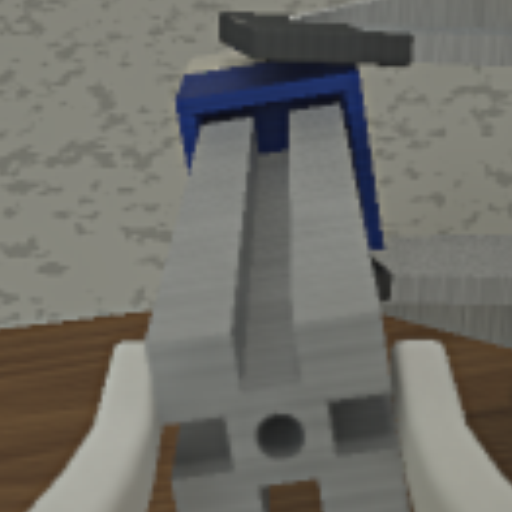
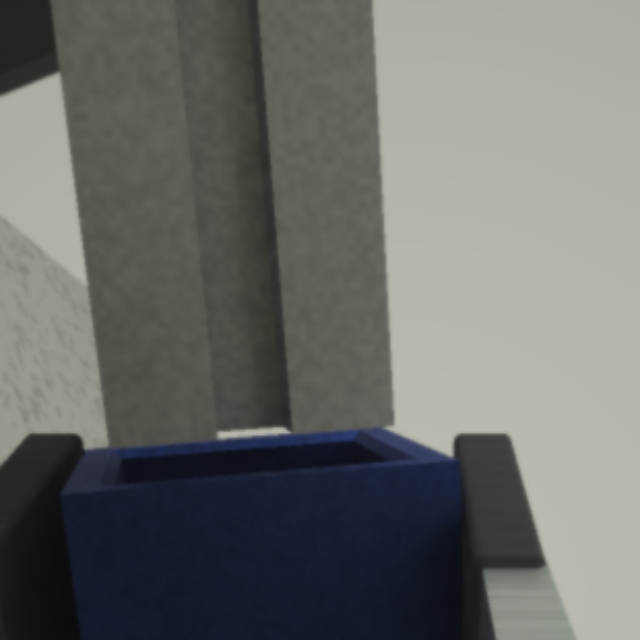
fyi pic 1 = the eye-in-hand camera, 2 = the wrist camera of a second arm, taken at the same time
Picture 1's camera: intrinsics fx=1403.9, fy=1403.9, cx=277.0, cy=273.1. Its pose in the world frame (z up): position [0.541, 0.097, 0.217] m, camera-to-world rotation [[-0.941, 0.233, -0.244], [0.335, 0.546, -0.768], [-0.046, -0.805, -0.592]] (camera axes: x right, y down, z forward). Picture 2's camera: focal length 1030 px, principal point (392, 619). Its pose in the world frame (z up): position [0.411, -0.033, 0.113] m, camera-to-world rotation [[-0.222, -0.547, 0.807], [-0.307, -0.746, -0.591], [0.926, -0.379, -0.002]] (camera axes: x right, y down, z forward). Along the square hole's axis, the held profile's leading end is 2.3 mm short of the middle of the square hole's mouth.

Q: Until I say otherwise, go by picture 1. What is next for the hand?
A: It's lined up and straight, so guide it straight in.
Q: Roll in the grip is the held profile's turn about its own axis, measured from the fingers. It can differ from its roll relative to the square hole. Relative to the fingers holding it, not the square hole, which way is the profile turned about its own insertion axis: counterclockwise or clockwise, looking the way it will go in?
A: Counterclockwise
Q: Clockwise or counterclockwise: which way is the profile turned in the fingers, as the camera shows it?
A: counterclockwise
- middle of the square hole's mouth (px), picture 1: (281, 176)
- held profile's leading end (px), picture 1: (281, 181)
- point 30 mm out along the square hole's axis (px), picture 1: (281, 234)
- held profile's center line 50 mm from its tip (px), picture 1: (280, 292)
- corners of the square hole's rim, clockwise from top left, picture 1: (199, 118), (341, 96), (360, 232), (223, 252)
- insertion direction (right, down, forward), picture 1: [0.00, -0.31, 0.95]
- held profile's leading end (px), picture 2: (243, 424)
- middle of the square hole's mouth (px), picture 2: (249, 454)
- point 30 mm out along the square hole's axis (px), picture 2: (210, 34)
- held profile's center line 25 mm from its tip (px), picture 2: (211, 75)
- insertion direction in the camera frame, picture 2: [0.05, 0.96, 0.28]
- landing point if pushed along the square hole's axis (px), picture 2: (246, 454)
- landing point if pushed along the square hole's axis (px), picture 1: (281, 177)
